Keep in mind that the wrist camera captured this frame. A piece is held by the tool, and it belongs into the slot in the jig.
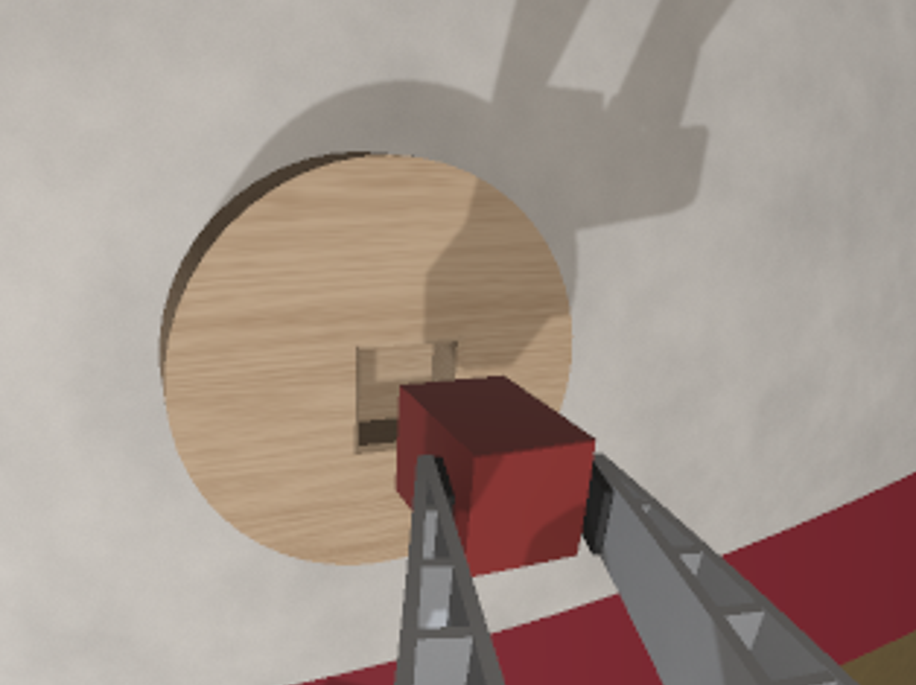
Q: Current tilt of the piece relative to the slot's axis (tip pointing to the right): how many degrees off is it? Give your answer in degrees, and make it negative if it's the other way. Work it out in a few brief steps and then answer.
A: Tip at (449, 432)
30 mm back along its center line: (495, 475)
If it were straight, that would be at (495, 475)
The difference has a component of 0.0 px to the right
At about 3.46 px/mm, that's 0.0 / 3.46 = 0.0 mm
Its rear end leans asin(0.0 / 30) = 0° that way
So: 0

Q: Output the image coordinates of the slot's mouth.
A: (410, 396)

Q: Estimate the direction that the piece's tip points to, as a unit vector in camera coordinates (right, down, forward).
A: [-0.25, -0.32, 0.91]

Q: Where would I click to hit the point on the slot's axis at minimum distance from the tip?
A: (448, 432)

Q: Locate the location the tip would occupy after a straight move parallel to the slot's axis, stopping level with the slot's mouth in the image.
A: (410, 395)
